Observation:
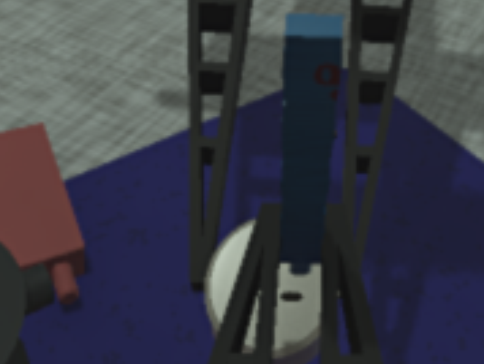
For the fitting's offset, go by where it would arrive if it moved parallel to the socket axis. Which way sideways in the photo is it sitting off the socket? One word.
right
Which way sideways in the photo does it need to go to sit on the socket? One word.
left
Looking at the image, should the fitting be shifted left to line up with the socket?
Yes
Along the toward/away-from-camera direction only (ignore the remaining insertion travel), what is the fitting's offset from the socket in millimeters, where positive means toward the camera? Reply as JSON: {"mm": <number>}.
{"mm": 1.2}
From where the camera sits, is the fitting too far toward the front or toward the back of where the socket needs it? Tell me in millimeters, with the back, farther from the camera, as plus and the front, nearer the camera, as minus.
-1.2 mm
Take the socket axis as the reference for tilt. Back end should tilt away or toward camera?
toward
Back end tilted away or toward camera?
away
